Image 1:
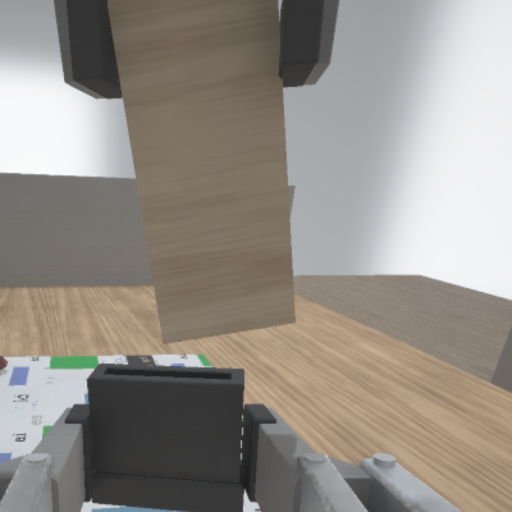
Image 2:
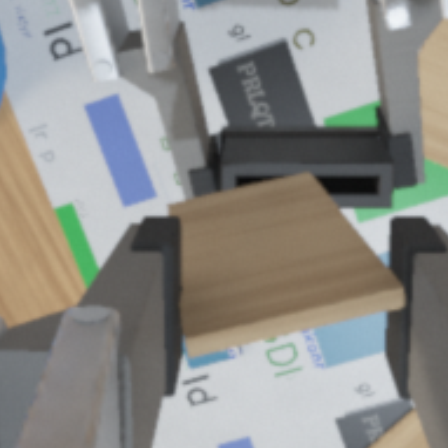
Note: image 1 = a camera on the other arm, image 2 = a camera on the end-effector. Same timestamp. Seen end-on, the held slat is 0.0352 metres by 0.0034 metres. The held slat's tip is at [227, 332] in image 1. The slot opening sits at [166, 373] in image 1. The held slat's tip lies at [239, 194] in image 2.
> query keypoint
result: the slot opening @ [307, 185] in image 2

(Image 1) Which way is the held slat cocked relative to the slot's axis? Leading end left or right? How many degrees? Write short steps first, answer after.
Leading end at [227, 332]
50 mm back along its center line: [205, 123]
If it were straight, that would be at [235, 119]
The difference has a component of 30.1 px left
At about 4.44 px/mm, that's 30.1 / 4.44 = 6.8 mm
Its tail end leans asin(6.8 / 50) = 8° that way, so its leading end points right
Answer: Right, 8°
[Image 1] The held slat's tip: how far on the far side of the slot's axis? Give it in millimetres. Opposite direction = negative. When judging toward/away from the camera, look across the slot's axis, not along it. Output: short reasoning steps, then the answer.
Image 1: leading end at [227, 332], slot at [166, 373]
Image 2: leading end at [239, 194], slot at [307, 185]
Let g be the gap along the axis, d the offset away from image 1's camera, and s the offset to the right in image 1
s ≈ 16.9 mm
In image 1 it looks 10.6 mm out along the axis: 0.93 g + 0.37 d - 0.03 s = 10.6
In image 2 it looks -1.4 mm out along the axis: 0.26 g + 0.96 d - 0.13 s = -1.4
Solving: g = 13.0 mm, d = -2.7 mm
Answer: -2.7
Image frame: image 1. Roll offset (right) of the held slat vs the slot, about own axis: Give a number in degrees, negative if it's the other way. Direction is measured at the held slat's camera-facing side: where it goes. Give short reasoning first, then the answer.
Across its leading end, its midline runs from [163, 342] to [293, 321]
Matched to the slot, that would run from [163, 338] to [296, 325]
So it's rolled about 11° right
Answer: 11
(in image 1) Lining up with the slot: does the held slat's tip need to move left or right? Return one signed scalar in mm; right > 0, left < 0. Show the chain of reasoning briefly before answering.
Leading end at [227, 332], slot at [166, 373]
Gap along the axis ≈ 13.0 mm
Pushed straight in, it lands at [226, 377]
Its miss has a component of 60.0 px right
Scale that way ≈ 3.54 px/mm
Offset = 60.0 / 3.54 = 16.9 mm
Answer: -16.9
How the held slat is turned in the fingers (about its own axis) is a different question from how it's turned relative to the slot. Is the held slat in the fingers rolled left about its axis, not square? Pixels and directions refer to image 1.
No
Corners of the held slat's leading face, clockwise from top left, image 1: [162, 340], [291, 319], [295, 323], [163, 344]
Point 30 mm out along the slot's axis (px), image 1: [164, 267]
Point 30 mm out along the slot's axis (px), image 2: [315, 219]
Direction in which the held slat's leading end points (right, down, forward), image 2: [-0.11, -0.23, 0.97]
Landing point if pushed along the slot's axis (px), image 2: [240, 181]
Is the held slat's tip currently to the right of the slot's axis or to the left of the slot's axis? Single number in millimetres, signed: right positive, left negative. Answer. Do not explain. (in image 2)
-17.1
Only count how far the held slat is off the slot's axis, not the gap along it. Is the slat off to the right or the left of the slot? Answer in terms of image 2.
It's off to the left.
